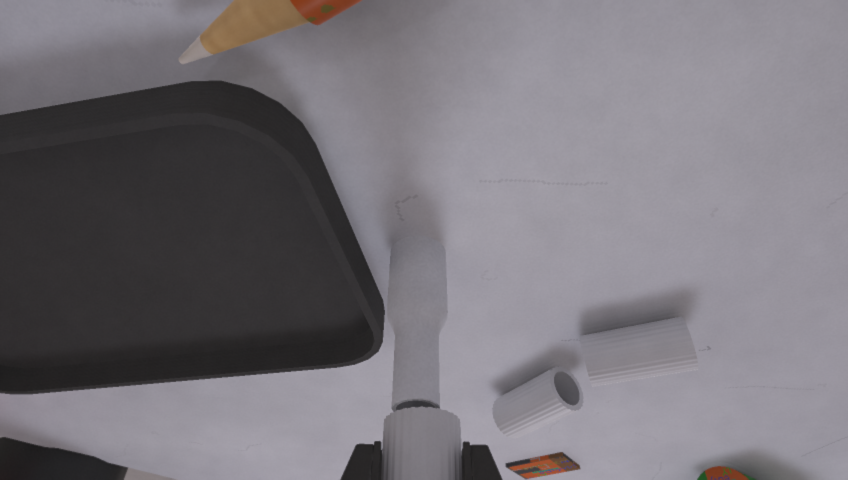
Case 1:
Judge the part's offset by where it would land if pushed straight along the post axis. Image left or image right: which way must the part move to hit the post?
Image left
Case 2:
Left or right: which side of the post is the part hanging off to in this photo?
right
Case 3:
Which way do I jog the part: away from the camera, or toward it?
toward
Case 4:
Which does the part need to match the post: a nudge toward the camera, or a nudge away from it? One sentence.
It needs a nudge toward the camera.
